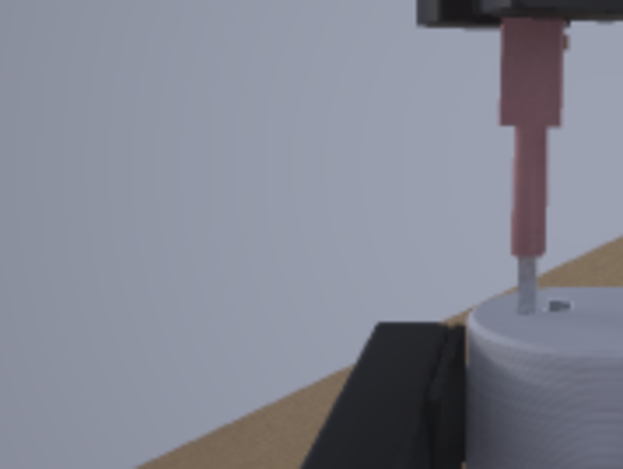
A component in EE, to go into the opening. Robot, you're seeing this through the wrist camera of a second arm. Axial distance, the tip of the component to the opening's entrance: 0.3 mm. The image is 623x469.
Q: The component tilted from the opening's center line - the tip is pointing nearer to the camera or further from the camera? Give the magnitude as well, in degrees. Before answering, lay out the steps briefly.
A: If it were straight, the component would be seen about 76° from end-on
It's seen about 78° from end-on
Its tail end leans 78 - 76 = 2° further from the camera, so its tip points nearer to the camera
Answer: 2 degrees nearer

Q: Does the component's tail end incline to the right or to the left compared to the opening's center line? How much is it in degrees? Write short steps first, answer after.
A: Tip at [527, 310]
30 mm back along its center line: [532, 108]
If it were straight, that would be at [531, 108]
The difference has a component of 0.5 px to the right
At about 6.84 px/mm, that's 0.5 / 6.84 = 0.1 mm
Its tail end leans asin(0.1 / 30) = 0° that way
Answer: 0 degrees

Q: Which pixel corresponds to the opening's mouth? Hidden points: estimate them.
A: [559, 304]

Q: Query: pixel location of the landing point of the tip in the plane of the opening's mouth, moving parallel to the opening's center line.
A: [527, 312]
